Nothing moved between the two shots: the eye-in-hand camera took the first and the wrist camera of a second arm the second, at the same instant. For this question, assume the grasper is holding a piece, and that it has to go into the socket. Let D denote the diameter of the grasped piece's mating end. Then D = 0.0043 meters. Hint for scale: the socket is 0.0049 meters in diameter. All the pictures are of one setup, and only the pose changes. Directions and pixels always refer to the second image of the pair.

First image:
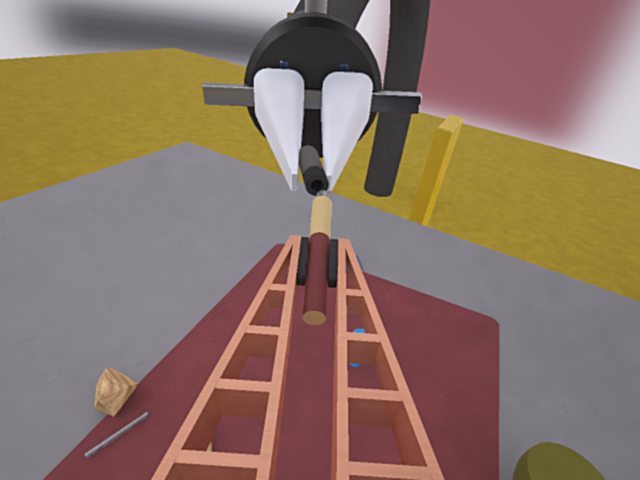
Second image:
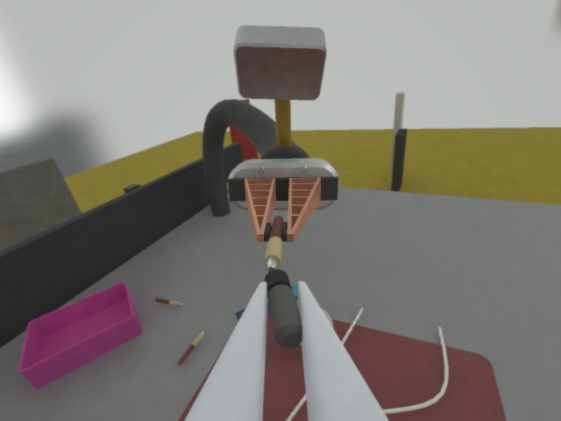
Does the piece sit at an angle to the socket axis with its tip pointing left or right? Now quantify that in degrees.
left, 11°
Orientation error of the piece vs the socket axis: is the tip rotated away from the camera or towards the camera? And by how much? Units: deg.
towards, 7°
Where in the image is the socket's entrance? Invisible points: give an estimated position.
[276, 279]
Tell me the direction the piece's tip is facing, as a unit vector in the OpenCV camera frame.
[-0.04, 0.32, -0.95]

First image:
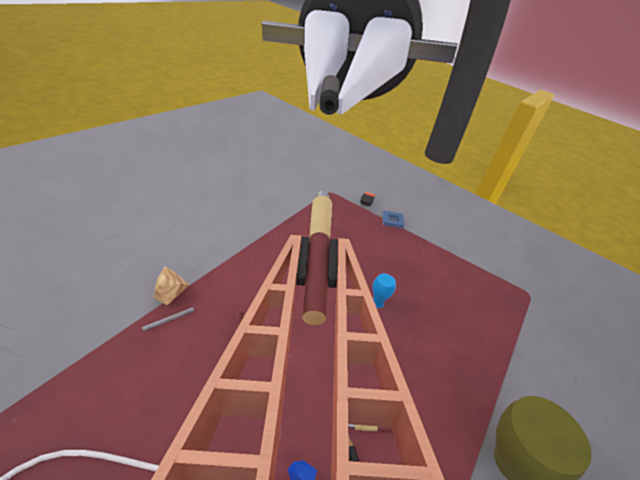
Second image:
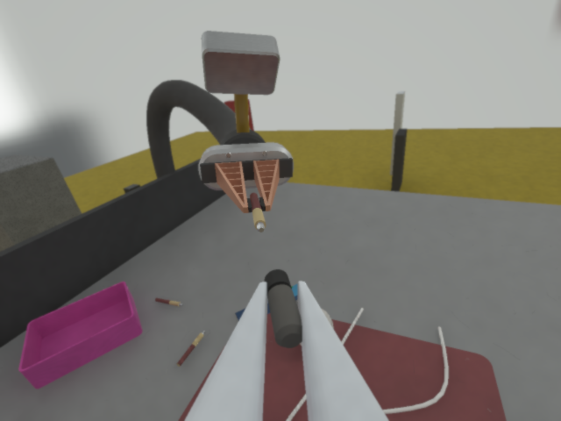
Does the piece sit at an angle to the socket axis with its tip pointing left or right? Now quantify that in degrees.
0°
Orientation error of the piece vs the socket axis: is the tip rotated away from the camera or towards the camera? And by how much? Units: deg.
0°
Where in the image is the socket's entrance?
[276, 279]
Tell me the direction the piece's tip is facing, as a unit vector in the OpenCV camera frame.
[0.17, 0.39, -0.90]

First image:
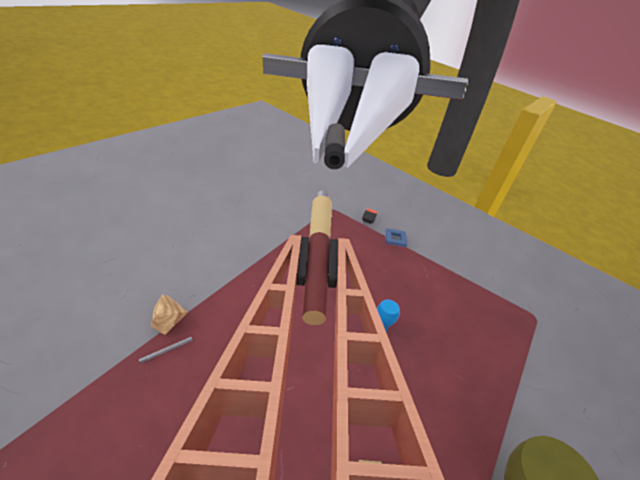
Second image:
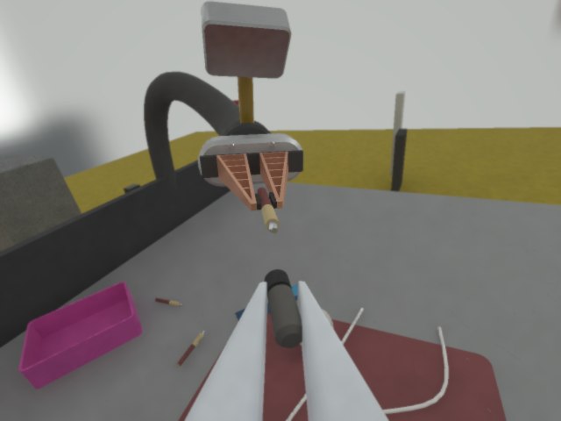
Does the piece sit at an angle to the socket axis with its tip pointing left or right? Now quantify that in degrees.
0°
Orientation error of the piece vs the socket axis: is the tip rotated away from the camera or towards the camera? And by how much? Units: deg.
0°
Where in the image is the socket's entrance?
[276, 279]
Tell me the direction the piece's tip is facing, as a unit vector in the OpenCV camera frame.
[0.17, 0.39, -0.90]

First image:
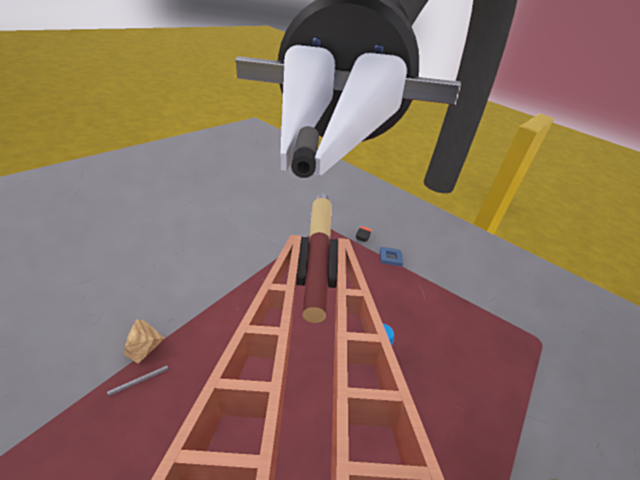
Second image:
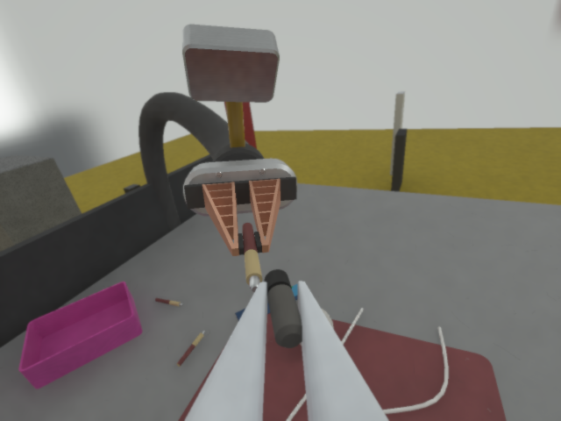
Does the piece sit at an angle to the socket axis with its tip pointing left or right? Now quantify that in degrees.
0°
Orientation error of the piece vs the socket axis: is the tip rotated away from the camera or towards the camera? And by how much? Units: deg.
0°
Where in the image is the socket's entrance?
[276, 279]
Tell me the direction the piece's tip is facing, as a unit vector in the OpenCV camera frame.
[0.17, 0.39, -0.90]

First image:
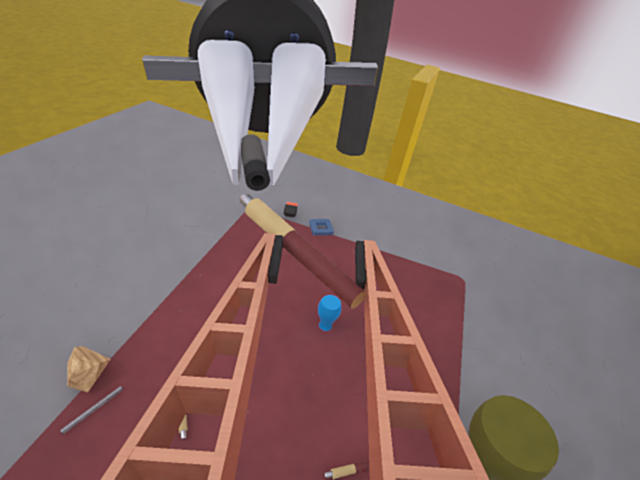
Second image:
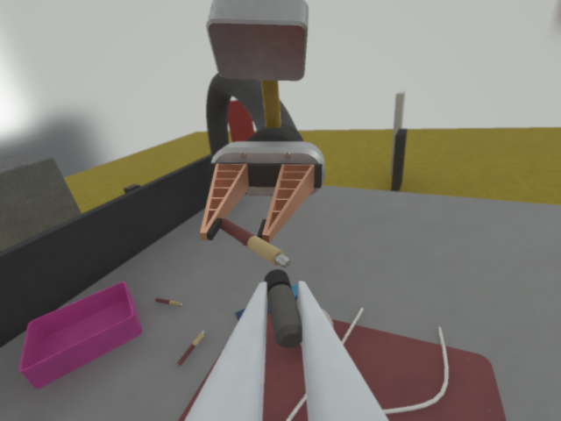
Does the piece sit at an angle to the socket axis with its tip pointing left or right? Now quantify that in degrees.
right, 29°
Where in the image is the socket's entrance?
[276, 279]
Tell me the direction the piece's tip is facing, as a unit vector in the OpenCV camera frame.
[0.63, 0.26, -0.73]
